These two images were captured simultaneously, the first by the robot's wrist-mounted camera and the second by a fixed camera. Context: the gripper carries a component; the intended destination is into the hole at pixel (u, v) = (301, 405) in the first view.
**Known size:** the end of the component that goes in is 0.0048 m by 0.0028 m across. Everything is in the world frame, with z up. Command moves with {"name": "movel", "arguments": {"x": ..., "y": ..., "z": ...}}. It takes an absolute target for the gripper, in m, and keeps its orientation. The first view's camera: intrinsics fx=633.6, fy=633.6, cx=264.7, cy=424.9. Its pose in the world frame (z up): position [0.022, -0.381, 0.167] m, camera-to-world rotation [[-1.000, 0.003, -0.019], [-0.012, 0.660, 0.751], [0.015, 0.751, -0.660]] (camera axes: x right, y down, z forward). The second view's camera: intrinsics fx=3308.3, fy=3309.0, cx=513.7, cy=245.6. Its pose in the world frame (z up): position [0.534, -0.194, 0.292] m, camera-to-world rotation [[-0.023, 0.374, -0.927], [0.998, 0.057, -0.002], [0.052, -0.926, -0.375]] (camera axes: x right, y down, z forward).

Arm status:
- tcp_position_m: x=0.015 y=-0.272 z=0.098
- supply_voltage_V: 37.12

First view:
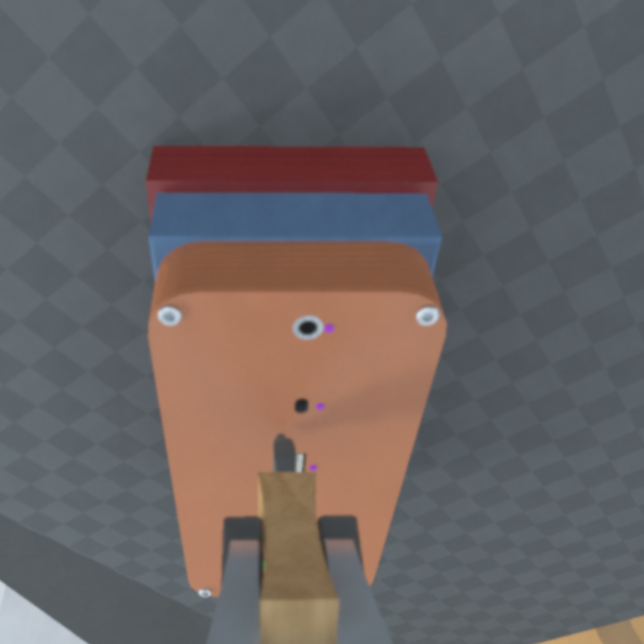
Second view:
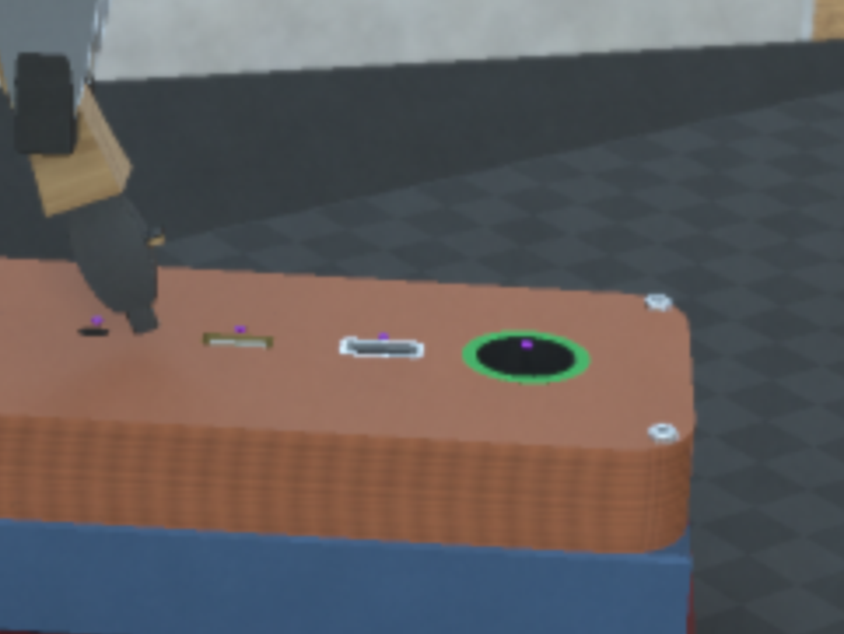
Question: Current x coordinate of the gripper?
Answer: 0.015
